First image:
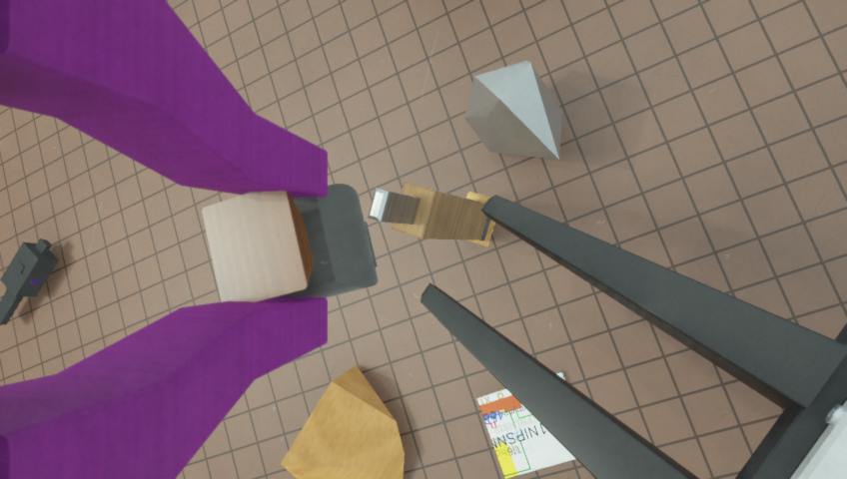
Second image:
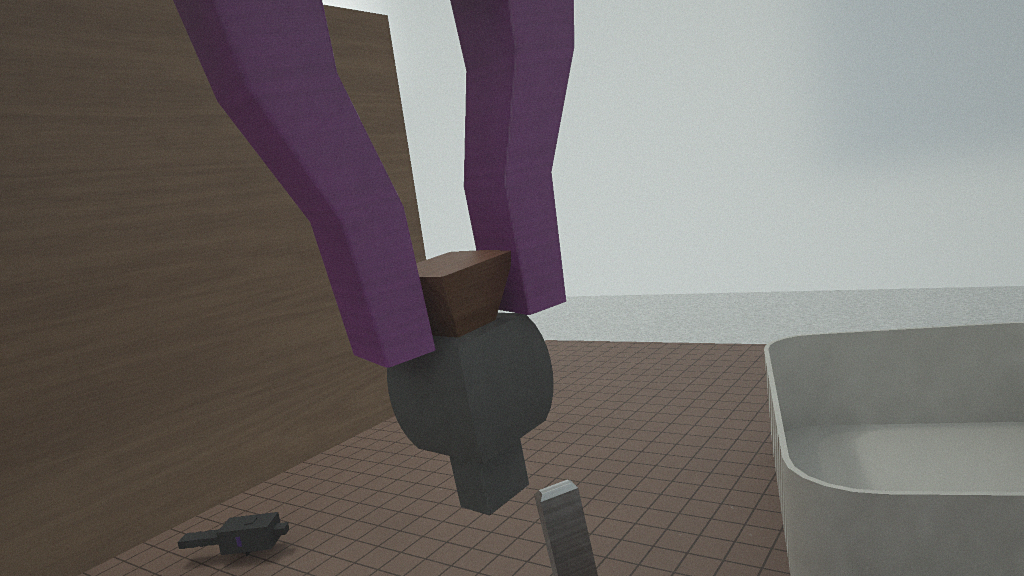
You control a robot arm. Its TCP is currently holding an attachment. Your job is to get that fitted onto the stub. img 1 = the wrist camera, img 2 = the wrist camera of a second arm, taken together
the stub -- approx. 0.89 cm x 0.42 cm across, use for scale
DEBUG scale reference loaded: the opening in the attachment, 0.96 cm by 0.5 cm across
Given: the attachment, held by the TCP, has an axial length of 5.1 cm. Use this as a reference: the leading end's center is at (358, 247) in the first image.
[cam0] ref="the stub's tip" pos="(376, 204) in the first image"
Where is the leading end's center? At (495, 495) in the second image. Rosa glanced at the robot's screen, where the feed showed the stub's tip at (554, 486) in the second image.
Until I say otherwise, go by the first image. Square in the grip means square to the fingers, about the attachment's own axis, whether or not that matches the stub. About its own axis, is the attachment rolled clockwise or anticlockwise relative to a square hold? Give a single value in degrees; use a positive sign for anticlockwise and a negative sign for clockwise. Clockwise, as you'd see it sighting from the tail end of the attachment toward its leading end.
14
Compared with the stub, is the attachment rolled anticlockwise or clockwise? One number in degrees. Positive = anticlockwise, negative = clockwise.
31
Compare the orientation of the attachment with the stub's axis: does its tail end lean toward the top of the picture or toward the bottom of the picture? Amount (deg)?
up, 1°
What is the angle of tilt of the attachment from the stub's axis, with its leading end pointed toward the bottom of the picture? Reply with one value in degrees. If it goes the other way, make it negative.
1
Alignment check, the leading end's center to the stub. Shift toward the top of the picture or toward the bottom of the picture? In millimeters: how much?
up, 12.5 mm
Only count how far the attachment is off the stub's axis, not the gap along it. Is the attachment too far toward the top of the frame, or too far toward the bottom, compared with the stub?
Too far toward the bottom
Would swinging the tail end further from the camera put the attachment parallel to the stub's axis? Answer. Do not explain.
yes
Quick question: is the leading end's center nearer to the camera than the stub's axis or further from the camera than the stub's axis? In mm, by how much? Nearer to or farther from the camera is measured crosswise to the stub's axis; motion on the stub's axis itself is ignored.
further, 3.7 mm
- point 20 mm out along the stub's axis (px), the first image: (342, 199)
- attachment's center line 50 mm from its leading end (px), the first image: (255, 247)
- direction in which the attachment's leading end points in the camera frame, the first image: [0.30, 0.00, 0.95]
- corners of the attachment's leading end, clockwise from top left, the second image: (459, 507), (500, 477), (530, 484), (489, 516)
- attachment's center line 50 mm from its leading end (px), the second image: (447, 268)
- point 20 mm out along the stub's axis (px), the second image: (535, 400)
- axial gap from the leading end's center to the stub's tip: 2.4 mm
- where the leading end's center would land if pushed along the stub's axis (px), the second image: (498, 506)
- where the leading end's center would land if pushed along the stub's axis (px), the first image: (362, 247)
